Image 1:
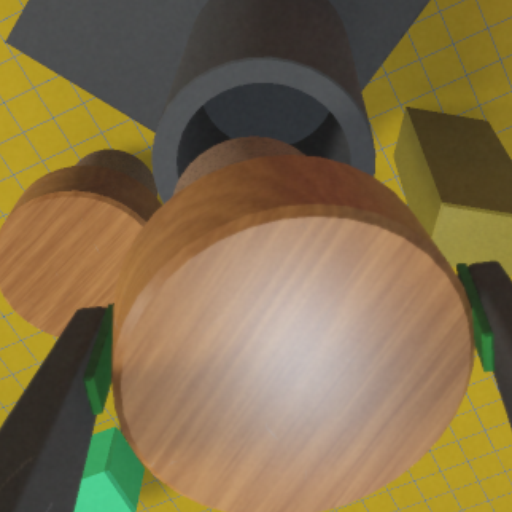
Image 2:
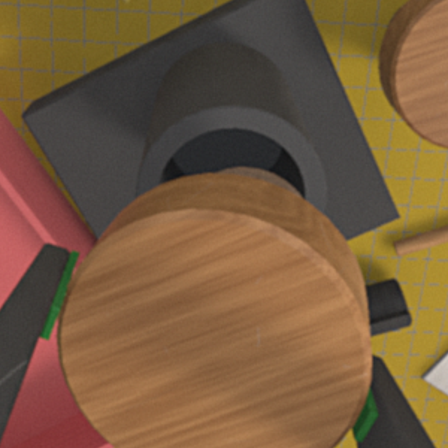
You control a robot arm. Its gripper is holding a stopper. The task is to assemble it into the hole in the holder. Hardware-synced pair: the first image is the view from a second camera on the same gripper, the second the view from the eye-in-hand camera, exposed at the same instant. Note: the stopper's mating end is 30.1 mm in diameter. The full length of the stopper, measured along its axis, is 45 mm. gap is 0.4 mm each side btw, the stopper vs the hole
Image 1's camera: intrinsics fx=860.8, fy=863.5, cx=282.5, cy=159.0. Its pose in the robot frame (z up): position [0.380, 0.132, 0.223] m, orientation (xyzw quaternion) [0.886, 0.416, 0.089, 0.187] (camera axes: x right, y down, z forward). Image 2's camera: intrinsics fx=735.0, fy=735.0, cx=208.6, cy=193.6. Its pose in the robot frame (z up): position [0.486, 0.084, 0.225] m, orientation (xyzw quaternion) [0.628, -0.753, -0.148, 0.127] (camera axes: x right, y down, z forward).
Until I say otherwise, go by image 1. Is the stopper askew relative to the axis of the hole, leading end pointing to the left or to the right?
Left
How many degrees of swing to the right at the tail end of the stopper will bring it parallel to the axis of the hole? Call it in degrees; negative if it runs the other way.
-9
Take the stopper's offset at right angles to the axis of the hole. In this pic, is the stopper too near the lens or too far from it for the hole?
Too far
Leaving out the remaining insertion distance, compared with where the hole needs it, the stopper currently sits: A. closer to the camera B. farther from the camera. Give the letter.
B
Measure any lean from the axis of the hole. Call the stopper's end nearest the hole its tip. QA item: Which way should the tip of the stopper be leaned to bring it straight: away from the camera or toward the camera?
The tip should be leaned 3° toward the camera.
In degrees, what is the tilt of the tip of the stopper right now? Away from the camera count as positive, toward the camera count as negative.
+3°
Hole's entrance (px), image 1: (263, 165)
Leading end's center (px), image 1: (249, 210)
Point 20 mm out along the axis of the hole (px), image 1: (261, 218)
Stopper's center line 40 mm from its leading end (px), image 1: (293, 353)
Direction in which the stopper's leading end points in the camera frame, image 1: [-0.16, -0.37, 0.92]
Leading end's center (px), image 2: (245, 232)
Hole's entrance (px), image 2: (231, 199)
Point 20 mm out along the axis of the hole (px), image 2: (234, 241)
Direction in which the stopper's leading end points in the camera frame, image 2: [0.16, -0.33, 0.93]
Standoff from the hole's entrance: 15.5 mm
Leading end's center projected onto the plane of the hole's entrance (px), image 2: (241, 199)
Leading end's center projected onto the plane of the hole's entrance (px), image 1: (252, 170)
